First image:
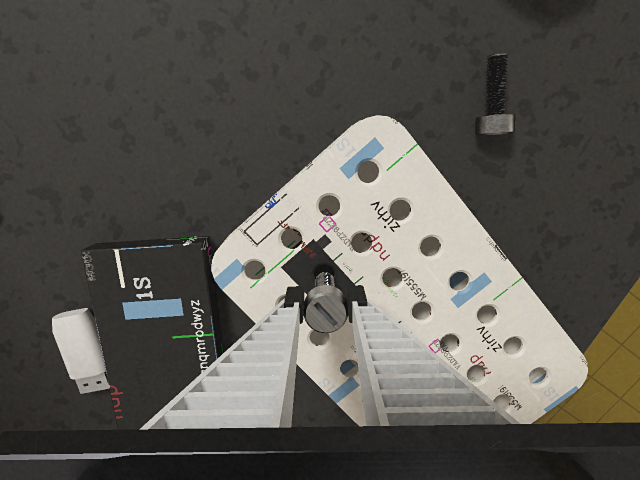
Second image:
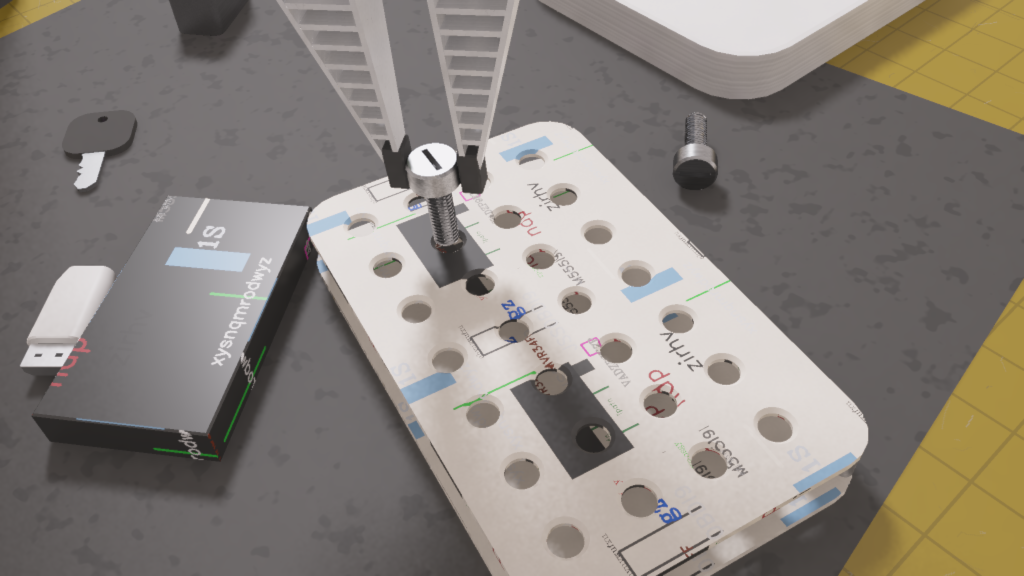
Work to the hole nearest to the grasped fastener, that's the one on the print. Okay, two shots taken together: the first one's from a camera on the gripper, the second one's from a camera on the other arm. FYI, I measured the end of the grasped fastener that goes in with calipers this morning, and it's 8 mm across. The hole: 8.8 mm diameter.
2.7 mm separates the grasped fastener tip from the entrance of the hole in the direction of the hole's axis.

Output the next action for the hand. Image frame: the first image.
Tilt the grasped fastener's back end 3° right, pivoting on its tip. Shift the grasped fastener 1.5 mm towards the camera. Then guide it straight in.
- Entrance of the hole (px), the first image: (324, 275)
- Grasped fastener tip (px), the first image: (324, 280)
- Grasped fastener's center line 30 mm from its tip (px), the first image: (325, 313)
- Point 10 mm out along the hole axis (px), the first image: (325, 283)
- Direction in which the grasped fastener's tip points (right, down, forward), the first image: [0.00, -0.27, 0.96]
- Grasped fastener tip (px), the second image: (446, 237)
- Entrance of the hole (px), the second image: (448, 240)
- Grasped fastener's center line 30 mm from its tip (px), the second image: (432, 161)
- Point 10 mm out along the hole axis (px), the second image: (445, 216)
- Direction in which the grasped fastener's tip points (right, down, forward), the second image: [0.08, 0.66, 0.75]
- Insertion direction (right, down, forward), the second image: [0.04, 0.68, 0.73]
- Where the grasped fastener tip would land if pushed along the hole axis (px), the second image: (447, 243)
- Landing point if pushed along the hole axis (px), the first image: (324, 278)
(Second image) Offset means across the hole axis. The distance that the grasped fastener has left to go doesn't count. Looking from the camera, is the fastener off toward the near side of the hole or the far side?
Near side
